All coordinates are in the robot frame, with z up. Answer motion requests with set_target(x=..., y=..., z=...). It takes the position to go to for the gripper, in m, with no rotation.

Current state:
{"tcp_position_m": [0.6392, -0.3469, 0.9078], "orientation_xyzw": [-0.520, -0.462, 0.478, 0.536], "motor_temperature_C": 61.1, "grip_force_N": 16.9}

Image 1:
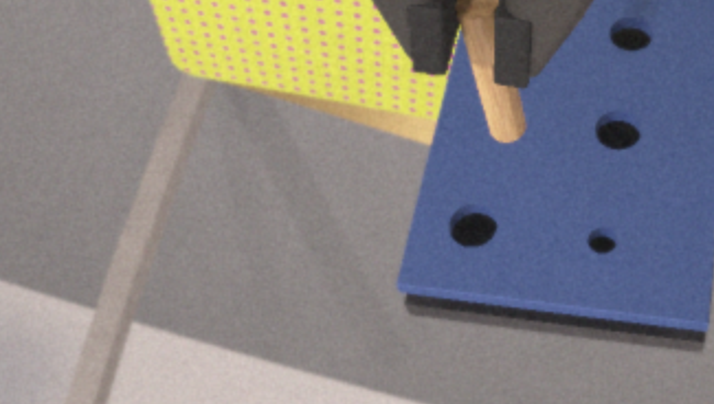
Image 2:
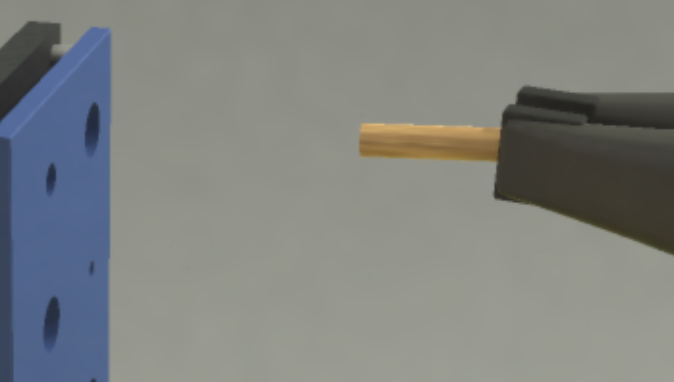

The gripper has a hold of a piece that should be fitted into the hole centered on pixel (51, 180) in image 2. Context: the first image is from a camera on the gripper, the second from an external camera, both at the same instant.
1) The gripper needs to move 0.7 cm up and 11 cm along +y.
set_target(x=0.6392, y=-0.2369, z=0.9148)

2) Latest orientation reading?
[-0.520, -0.462, 0.478, 0.536]
